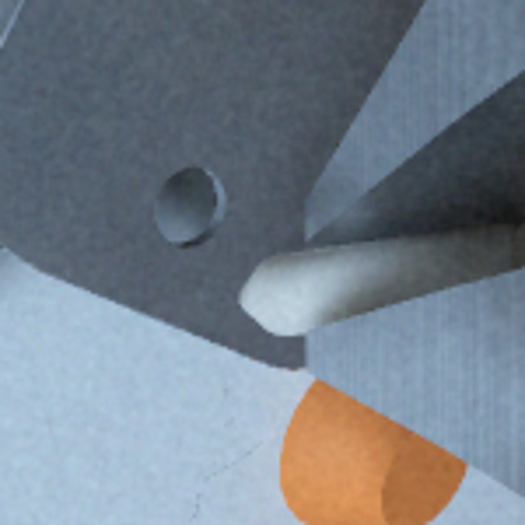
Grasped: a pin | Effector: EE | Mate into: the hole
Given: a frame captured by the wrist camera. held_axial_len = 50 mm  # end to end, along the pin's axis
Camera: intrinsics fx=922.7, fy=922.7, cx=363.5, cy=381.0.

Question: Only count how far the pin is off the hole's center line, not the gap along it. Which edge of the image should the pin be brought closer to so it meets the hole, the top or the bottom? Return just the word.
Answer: top
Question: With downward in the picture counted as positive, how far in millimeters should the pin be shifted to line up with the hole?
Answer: -8 mm
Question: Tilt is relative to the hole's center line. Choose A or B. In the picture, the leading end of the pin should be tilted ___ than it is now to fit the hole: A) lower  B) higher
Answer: B
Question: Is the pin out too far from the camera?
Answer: No
